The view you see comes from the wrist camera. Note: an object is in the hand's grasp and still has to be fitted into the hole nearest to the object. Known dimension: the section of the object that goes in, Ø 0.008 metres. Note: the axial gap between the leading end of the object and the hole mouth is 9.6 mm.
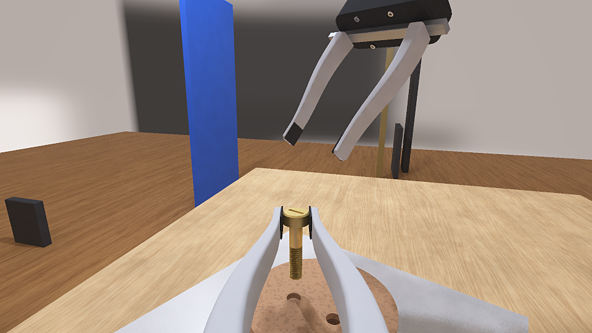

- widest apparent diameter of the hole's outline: 14 px
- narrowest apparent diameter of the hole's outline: 10 px
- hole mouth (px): [293, 297]

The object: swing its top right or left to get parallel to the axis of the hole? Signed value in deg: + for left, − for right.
-0.7
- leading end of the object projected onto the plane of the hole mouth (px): [295, 290]

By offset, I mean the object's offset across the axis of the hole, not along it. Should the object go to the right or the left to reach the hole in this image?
The left

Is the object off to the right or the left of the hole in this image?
The right
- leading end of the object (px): [295, 276]
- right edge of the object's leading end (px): [302, 276]
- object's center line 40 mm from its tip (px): [296, 213]

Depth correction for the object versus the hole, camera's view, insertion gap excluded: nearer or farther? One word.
nearer

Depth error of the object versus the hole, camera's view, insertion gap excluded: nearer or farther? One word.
farther

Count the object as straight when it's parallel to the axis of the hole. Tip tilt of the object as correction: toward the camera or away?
As correction, the tip should be tilted 2.8° away from the camera.

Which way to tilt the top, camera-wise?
Toward the camera.
